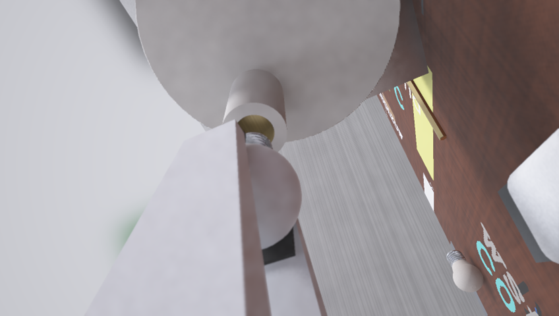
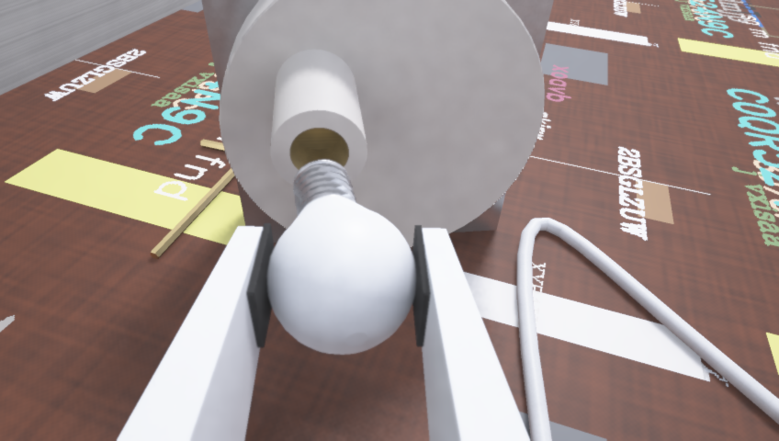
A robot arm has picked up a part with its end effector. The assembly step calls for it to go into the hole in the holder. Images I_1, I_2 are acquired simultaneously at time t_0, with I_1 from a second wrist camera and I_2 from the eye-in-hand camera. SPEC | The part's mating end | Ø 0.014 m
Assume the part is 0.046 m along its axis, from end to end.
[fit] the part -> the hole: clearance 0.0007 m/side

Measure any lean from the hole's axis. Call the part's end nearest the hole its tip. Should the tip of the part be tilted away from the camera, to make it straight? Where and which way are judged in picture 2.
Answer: Yes
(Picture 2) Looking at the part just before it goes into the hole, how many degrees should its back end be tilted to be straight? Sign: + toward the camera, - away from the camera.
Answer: +2°
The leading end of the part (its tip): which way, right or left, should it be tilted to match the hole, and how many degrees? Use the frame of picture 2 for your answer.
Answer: Right, 6°
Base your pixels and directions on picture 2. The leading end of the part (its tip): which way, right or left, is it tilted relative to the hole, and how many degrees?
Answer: Left, 6°
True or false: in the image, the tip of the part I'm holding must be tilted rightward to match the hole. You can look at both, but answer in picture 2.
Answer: True
